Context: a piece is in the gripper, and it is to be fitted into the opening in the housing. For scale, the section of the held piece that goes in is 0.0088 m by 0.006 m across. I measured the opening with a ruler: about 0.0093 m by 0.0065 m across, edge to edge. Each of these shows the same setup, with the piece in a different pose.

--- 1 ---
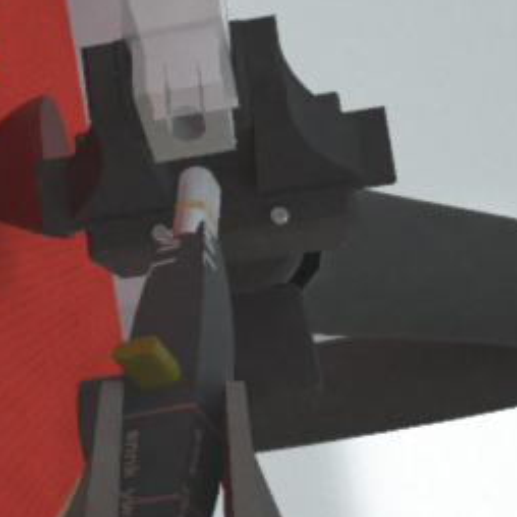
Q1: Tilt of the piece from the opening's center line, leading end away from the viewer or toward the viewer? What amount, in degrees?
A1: Away, 9°

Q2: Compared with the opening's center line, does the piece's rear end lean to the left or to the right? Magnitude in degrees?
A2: Left, 8°

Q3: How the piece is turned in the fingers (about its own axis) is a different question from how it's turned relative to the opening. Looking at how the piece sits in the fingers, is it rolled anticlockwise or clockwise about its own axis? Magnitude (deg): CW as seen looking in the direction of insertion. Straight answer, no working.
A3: Anticlockwise, 26°

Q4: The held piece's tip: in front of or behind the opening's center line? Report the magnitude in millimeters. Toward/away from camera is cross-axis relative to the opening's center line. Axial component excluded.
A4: Behind, 4 mm

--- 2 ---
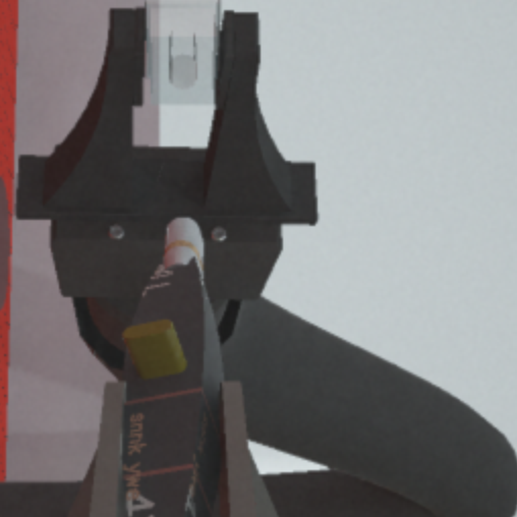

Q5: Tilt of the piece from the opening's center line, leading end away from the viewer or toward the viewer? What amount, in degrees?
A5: Away, 10°

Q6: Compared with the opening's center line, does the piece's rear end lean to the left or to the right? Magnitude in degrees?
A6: Left, 2°

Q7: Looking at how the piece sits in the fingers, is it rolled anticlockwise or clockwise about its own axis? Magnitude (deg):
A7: Anticlockwise, 16°

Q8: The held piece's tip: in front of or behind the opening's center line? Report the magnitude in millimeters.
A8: 0 mm

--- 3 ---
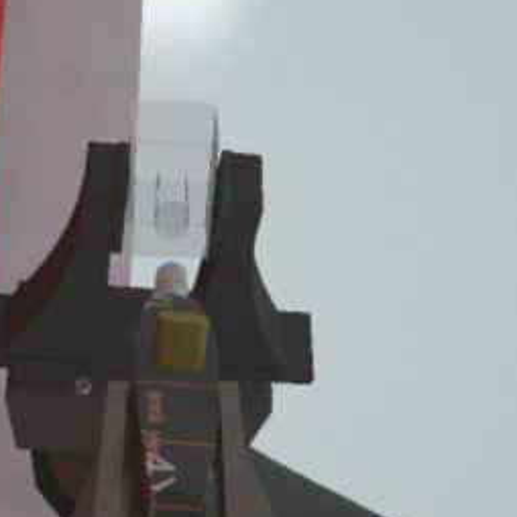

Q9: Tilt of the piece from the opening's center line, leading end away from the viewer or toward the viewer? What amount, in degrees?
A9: Away, 15°

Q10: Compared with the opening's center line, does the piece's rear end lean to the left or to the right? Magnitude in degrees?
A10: 0°

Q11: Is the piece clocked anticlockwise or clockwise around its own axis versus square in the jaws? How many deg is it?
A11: Clockwise, 6°

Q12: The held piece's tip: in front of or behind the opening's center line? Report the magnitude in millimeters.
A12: Behind, 7 mm
